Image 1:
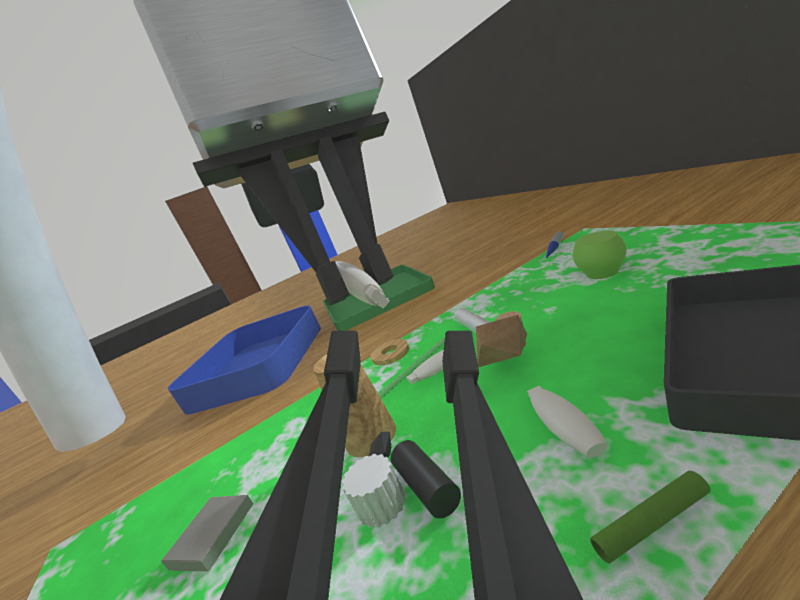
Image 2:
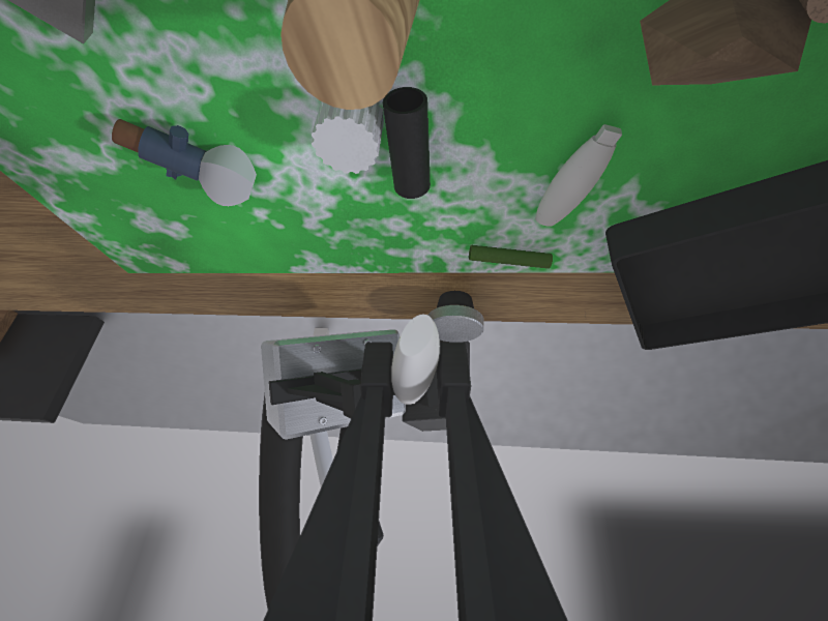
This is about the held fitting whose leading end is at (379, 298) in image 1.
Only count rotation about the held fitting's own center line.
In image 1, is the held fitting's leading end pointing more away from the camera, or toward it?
toward

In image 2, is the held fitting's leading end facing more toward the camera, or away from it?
away

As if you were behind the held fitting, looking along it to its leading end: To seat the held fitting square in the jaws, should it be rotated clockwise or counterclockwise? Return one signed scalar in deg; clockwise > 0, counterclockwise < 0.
-28
